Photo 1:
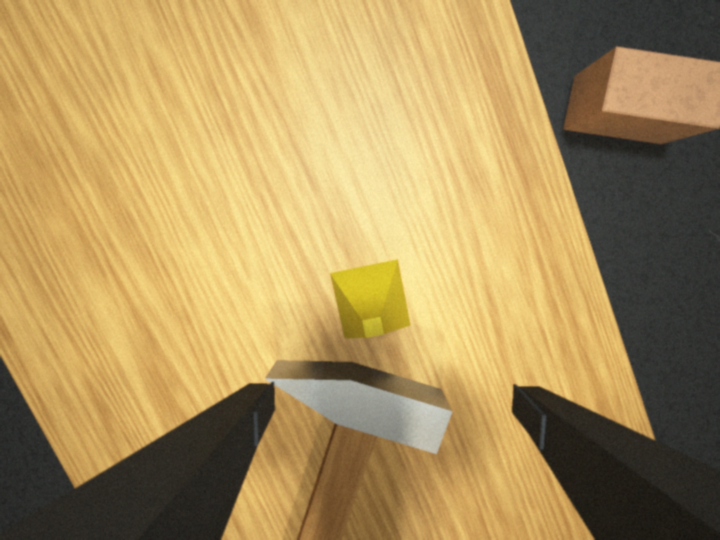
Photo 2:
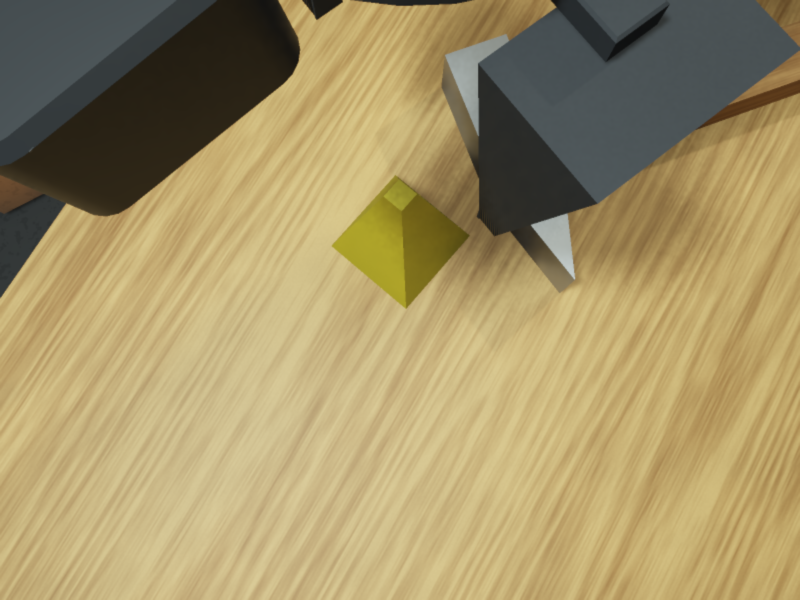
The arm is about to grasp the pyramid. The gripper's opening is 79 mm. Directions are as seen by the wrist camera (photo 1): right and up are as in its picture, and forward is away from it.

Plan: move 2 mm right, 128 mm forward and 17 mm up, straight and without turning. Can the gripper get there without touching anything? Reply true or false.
false
